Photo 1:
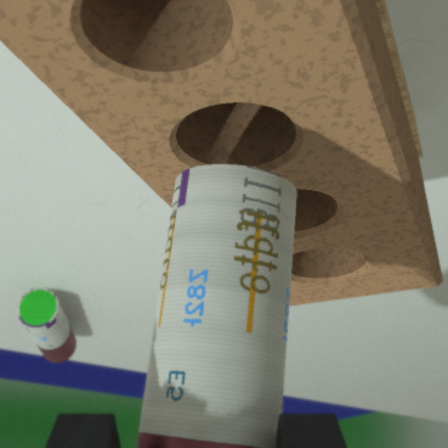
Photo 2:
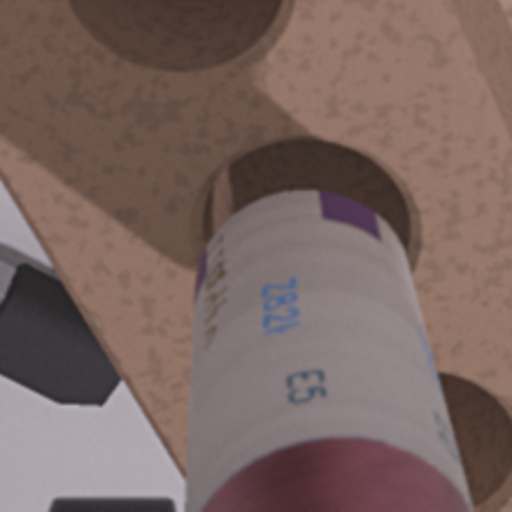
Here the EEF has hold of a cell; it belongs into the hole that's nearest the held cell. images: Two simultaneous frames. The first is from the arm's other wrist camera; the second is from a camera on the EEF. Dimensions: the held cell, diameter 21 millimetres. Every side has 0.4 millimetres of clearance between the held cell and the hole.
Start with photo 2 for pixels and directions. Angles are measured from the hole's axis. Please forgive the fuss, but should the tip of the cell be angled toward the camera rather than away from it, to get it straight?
Yes

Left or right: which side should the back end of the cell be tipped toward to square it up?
Left

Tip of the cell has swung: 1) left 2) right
1

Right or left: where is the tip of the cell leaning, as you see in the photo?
left
